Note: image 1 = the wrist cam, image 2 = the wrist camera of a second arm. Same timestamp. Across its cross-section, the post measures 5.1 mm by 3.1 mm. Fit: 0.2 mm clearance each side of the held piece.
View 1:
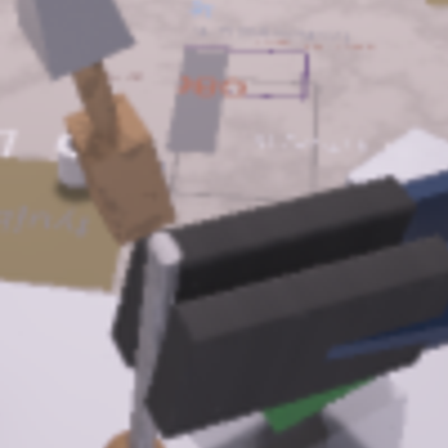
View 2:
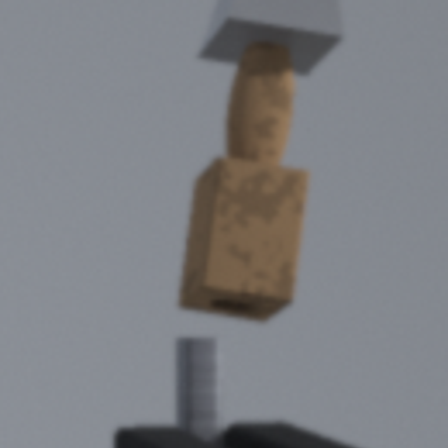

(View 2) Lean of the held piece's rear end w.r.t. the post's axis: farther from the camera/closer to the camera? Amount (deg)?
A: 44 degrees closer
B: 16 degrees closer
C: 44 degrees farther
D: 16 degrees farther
D
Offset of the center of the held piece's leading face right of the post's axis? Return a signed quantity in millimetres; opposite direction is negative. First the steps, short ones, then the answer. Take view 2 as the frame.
Leading end at (233, 306), post at (199, 337)
Gap along the axis ≈ 3.4 mm
Pushed straight on, it lands at (233, 336)
Its miss has a component of 34.4 px right
Scale that way ≈ 9.39 px/mm
Offset = 34.4 / 9.39 = 3.7 mm
=> 3.7
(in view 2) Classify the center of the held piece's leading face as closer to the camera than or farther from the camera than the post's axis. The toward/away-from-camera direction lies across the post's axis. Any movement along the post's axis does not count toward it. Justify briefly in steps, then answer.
View 2: leading end at (233, 306), post at (199, 337)
View 1: leading end at (134, 210), post at (164, 247)
Let g be the gap along the axis, d the offset away from view 2's camera, and s the offset to the right in view 2
s ≈ 3.7 mm
In view 2 it looks 3.4 mm out along the axis: 1.0 g - 0.02 d = 3.4
In view 1 it looks -4.6 mm across the axis (right is positive): -0.98 d - 0.2 s = -4.6
Solving: g = 3.5 mm, d = 3.9 mm
=> farther
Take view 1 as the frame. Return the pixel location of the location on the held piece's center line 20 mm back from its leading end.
(97, 100)
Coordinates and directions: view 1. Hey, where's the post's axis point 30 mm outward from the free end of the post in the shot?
(183, 93)
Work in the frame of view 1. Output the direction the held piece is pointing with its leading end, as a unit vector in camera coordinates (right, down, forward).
[0.27, 0.76, 0.59]
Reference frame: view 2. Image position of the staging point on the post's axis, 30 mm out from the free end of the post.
(199, 59)
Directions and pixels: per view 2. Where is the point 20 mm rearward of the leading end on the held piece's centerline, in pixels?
(256, 136)
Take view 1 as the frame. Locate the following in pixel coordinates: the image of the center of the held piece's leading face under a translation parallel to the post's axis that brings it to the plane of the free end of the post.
(132, 226)
